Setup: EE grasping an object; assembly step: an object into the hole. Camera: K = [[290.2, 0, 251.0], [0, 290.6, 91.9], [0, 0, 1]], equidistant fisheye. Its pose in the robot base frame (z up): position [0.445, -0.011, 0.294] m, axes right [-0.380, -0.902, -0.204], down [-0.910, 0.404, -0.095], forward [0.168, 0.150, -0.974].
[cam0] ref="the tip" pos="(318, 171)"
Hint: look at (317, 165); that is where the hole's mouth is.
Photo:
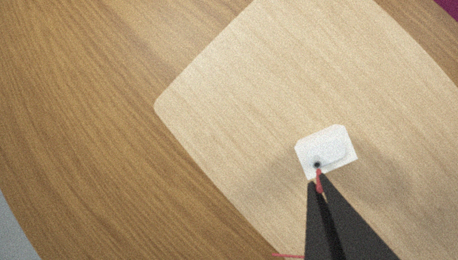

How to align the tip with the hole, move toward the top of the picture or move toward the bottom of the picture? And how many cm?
0.06 cm down
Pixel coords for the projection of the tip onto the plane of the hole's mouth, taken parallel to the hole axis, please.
(317, 164)
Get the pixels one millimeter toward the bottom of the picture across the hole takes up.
1.1
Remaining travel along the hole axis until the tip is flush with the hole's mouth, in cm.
Hard to tell when looking along the axis: about 2.30 to 5.00 cm. A side view would help.
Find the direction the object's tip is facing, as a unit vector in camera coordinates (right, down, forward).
[0.21, 0.09, 0.97]
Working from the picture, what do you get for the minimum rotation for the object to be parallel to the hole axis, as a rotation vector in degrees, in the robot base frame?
[0, 0, 0]
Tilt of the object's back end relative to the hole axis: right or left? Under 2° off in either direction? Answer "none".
none
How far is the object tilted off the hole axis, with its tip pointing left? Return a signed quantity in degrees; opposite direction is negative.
0
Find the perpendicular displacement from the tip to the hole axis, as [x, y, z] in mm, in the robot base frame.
[-0.4, 0.5, 0.0]
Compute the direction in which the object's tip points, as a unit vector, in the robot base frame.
[0.00, 0.00, -1.00]
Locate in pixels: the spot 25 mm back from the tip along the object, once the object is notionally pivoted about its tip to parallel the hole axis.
(319, 177)
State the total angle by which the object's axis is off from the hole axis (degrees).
0
